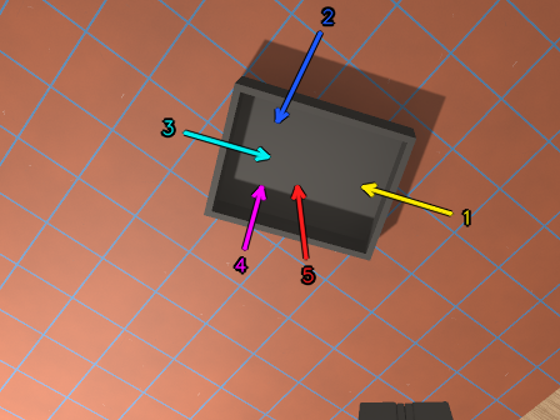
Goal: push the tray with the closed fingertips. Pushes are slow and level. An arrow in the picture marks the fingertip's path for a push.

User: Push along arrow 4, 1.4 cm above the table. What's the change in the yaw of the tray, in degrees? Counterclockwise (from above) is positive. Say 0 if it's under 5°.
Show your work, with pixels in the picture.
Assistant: The push goes from [244, 248] to [261, 187].
In the picture, it goes mostly up.
The center of mass is at [308, 169]. Projected to the push's height, it's at [307, 175].
The push's line passes left of the center of mass.
Pushing up, left of the center of mass, turns it clockwise.
Answer: -15
